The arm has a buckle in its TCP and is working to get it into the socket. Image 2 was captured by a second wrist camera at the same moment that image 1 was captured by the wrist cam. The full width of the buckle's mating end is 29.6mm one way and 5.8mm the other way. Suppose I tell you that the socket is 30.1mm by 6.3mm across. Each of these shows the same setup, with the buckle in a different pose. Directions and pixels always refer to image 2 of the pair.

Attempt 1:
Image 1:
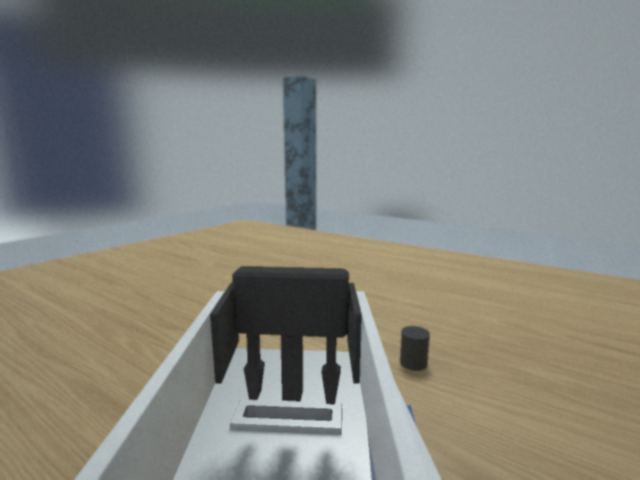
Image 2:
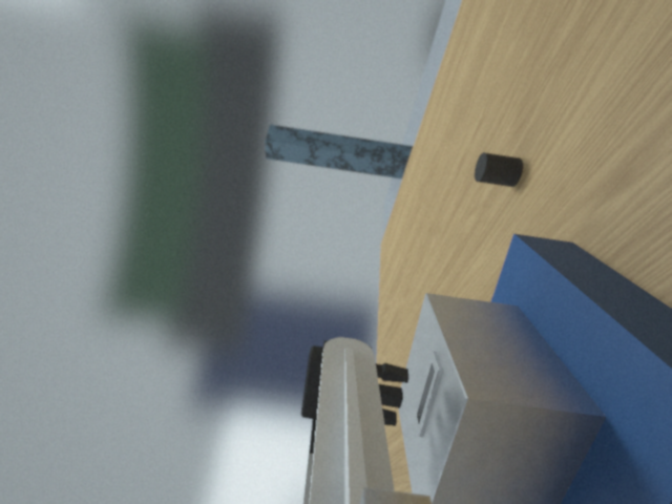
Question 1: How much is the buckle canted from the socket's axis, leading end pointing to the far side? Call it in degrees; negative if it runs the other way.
-3

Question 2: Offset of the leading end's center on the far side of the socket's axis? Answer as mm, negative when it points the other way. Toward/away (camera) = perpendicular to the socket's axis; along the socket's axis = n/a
-8

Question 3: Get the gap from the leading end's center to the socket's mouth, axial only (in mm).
12 mm

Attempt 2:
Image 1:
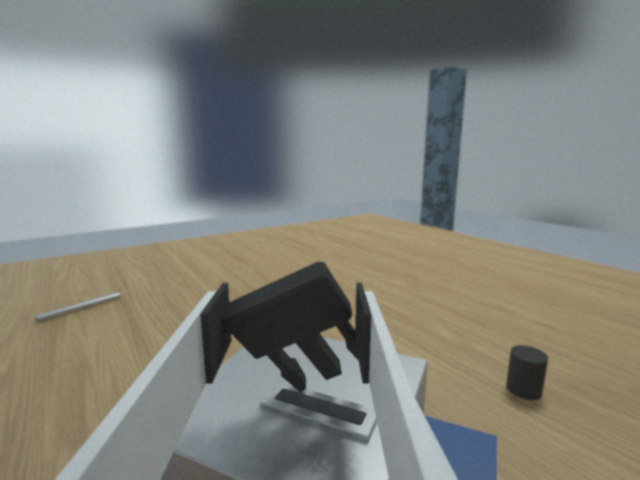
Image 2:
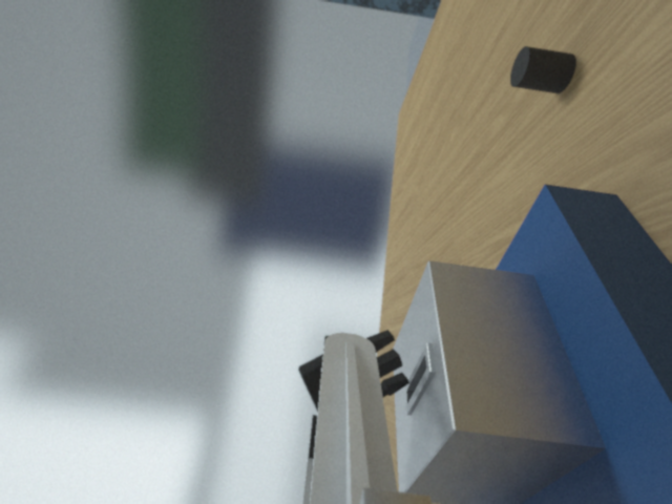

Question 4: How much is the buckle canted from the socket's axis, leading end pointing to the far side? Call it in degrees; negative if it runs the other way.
+1

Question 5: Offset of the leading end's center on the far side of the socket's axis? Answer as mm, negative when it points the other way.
+4

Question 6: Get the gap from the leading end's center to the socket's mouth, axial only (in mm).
7 mm

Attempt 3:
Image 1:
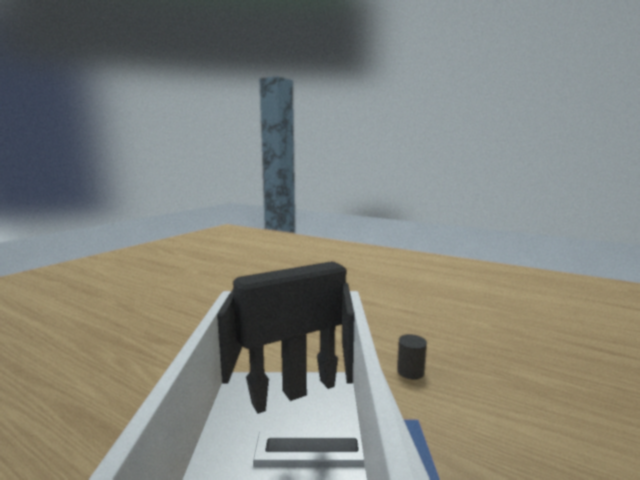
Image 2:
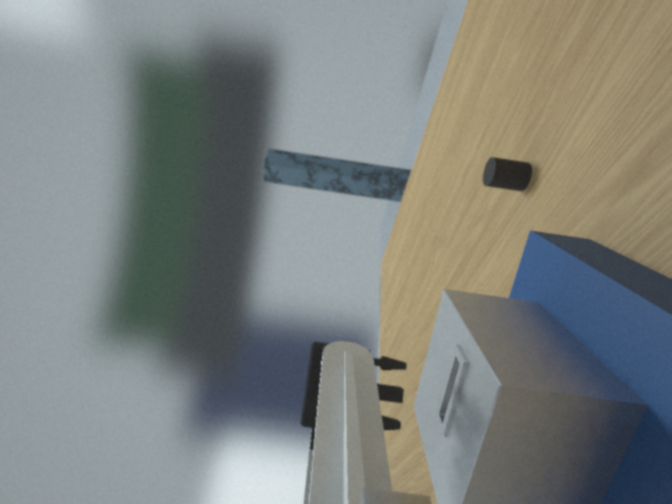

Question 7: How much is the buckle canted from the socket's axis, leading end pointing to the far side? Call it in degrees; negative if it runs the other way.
0

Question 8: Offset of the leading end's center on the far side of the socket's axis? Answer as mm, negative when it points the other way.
+3

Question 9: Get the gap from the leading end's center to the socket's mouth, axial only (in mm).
19 mm

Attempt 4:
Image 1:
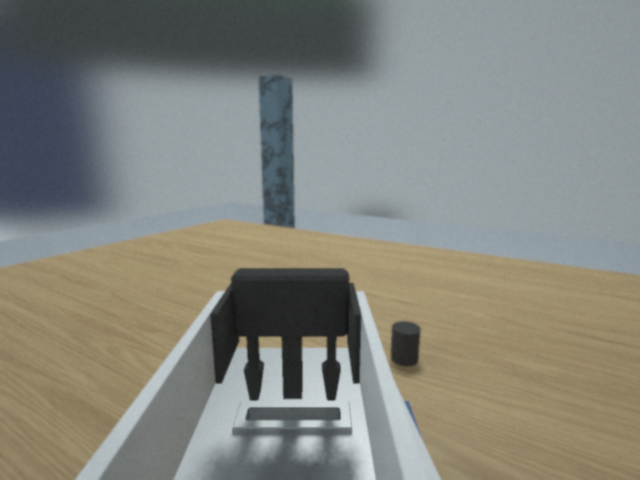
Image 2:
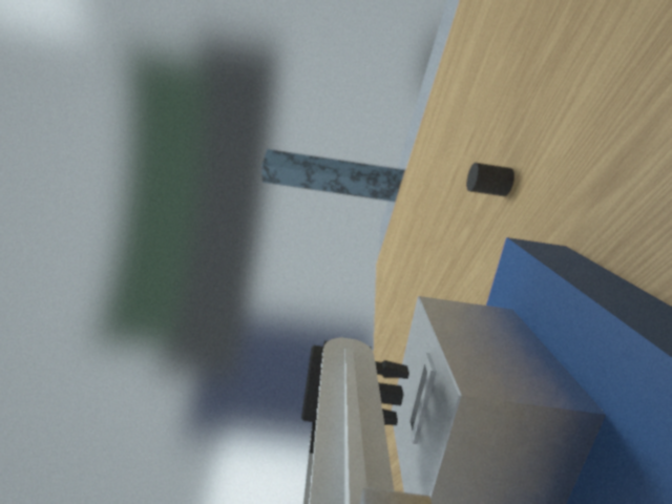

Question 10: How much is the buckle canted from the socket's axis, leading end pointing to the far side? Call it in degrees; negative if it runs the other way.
0

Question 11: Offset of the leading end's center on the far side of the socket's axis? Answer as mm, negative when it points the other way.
0

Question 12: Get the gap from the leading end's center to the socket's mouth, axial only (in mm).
7 mm
